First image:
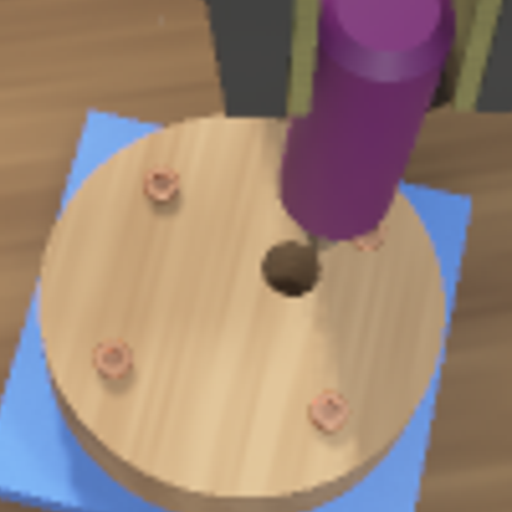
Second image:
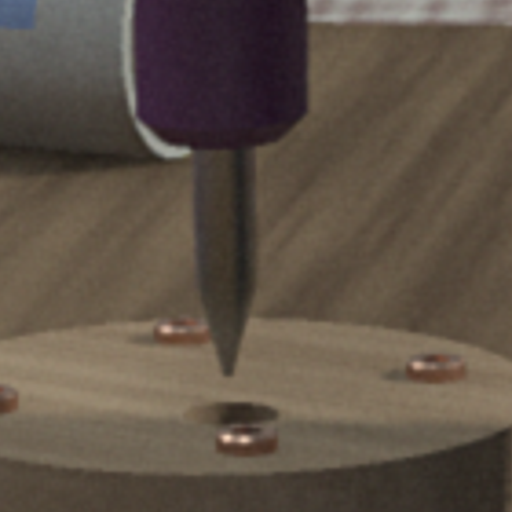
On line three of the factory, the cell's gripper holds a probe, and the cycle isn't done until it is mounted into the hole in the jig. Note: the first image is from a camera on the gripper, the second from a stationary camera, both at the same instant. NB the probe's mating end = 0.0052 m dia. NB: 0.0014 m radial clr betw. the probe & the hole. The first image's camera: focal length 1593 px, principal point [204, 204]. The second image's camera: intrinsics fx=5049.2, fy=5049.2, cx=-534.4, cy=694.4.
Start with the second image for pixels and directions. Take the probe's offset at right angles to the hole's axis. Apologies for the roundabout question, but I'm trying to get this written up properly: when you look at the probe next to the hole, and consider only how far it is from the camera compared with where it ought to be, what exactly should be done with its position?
Move it farther from the camera
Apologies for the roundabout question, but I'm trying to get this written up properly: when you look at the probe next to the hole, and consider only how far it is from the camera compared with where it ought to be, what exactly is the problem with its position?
It's too close to the camera
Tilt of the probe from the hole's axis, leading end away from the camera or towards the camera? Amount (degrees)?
Towards, 1°
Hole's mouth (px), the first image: [291, 268]
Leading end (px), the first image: [317, 251]
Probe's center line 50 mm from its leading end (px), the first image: [367, 77]
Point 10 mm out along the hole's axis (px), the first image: [298, 239]
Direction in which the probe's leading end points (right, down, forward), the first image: [-0.04, 0.39, 0.92]
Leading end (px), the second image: [227, 376]
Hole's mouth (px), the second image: [231, 414]
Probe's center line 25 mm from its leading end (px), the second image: [221, 75]
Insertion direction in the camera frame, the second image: [0.05, 0.95, 0.30]
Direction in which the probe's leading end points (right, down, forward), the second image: [0.06, 0.96, 0.28]
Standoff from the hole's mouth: 4.0 mm
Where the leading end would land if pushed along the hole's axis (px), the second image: [228, 423]
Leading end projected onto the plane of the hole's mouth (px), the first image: [313, 263]
